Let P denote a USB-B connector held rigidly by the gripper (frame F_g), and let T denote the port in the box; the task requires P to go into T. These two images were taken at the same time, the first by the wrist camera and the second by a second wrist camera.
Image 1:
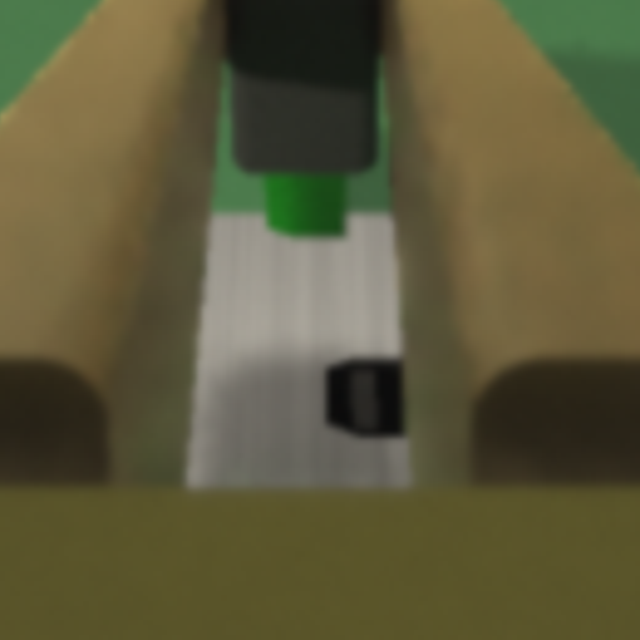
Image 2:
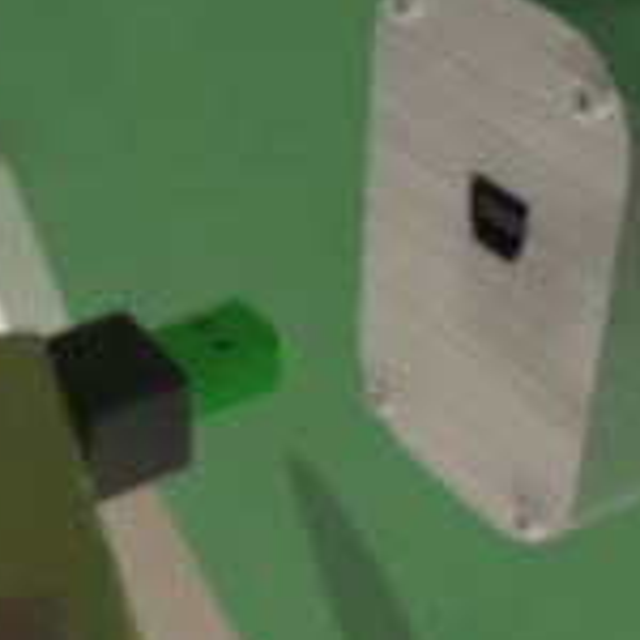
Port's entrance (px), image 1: (364, 395)
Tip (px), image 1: (306, 204)
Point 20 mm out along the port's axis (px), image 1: (367, 270)
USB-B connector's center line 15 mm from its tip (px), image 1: (305, 90)
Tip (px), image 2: (262, 345)
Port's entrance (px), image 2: (496, 220)
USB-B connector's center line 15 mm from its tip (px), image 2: (131, 397)
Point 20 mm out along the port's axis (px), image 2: (333, 284)
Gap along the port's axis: 27 mm
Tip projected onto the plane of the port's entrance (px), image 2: (479, 257)
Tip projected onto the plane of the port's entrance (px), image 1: (307, 377)

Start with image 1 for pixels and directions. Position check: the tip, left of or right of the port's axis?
Left

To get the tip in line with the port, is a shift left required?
No

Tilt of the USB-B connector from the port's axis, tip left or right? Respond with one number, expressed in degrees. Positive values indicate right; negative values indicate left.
0

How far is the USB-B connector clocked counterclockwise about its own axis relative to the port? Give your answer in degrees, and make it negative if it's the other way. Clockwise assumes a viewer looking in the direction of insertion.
0

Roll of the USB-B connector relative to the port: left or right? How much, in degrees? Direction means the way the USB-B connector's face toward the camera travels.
0°

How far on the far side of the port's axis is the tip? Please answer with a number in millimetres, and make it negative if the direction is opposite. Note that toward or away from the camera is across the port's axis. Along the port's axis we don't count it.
+2

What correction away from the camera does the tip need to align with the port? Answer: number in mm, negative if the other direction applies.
-2
